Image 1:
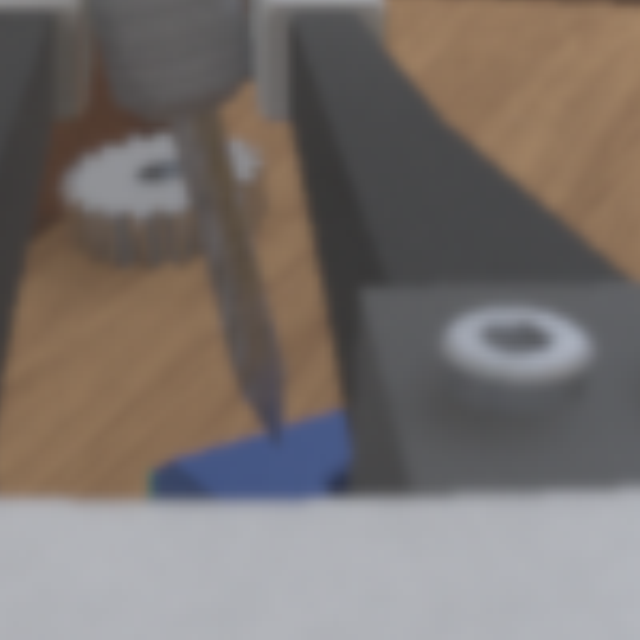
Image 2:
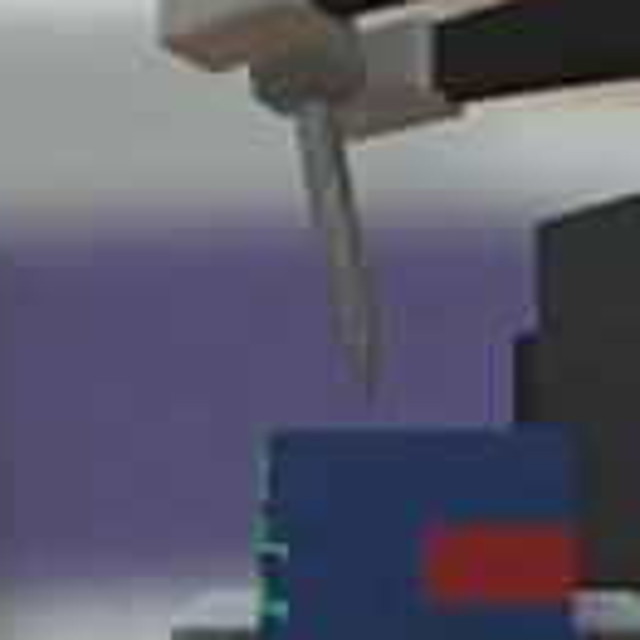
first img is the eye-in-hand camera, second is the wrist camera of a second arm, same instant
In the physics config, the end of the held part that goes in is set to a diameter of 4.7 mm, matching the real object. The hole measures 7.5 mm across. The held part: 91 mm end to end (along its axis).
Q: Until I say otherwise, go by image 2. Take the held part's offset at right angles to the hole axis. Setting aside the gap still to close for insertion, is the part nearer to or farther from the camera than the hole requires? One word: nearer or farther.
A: nearer
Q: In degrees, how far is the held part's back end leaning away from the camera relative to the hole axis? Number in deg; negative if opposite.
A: -11
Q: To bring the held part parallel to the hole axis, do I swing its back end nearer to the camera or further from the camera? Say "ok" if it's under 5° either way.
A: Further
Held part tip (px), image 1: x=278, y=444
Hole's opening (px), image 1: x=367, y=484
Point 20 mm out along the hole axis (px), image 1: x=378, y=287
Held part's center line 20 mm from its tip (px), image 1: x=227, y=244
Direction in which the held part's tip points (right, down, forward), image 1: [0.25, 0.95, 0.21]
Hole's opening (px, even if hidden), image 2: x=413, y=449
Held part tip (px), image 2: x=369, y=401
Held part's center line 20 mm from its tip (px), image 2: x=335, y=218
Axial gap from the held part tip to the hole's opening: 4.1 mm
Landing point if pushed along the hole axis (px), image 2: x=369, y=439
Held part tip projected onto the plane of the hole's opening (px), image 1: x=276, y=483
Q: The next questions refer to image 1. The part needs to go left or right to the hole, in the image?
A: Right
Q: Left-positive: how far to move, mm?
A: -8.3 mm
